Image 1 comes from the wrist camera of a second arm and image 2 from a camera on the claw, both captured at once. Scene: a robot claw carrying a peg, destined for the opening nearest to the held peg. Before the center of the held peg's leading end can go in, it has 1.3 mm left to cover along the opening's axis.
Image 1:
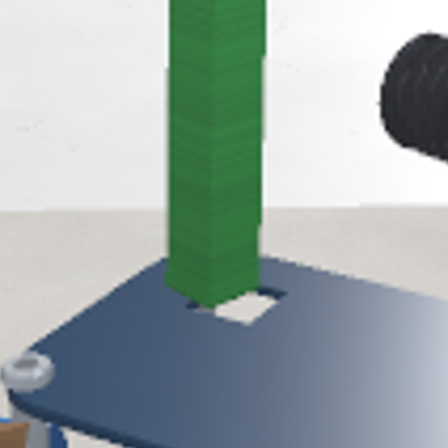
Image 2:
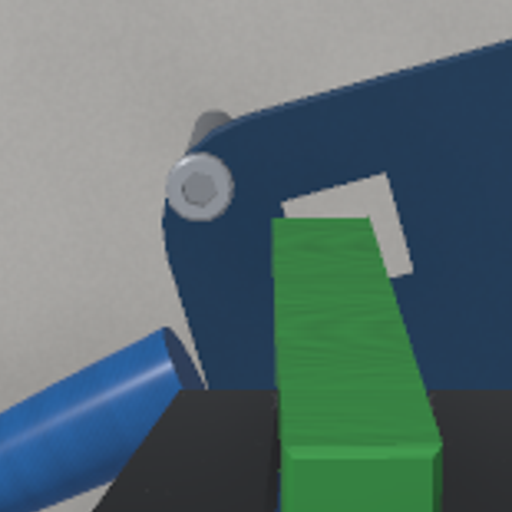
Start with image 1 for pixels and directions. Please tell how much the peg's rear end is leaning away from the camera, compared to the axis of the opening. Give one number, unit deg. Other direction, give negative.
+0.1

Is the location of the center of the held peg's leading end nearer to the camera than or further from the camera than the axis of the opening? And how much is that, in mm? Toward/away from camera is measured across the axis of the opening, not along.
1 mm further

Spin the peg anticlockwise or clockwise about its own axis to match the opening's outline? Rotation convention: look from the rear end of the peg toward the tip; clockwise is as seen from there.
Anticlockwise

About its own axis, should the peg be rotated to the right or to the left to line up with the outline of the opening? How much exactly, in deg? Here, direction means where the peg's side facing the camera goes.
15.7° right
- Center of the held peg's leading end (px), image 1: (212, 290)
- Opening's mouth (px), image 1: (236, 299)
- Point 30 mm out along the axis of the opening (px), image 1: (232, 108)
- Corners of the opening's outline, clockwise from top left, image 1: (184, 306), (225, 276), (288, 292), (248, 324)
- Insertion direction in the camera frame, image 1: [0.00, 0.97, 0.25]
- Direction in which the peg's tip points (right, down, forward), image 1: [-0.03, 0.97, 0.24]
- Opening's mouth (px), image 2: (348, 239)
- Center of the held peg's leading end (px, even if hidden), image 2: (321, 263)
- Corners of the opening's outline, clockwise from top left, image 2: (280, 202), (385, 172), (414, 275), (310, 304)
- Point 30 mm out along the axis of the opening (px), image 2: (355, 313)
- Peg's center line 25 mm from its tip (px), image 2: (330, 319)
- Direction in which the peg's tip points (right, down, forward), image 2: [-0.05, -0.23, 0.97]
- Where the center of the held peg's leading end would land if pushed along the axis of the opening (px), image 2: (321, 260)
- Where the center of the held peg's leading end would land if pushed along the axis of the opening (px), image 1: (212, 298)

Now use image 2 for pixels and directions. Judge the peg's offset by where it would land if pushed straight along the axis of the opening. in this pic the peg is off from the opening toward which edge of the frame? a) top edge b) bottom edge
b

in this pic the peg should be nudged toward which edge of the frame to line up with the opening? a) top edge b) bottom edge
a
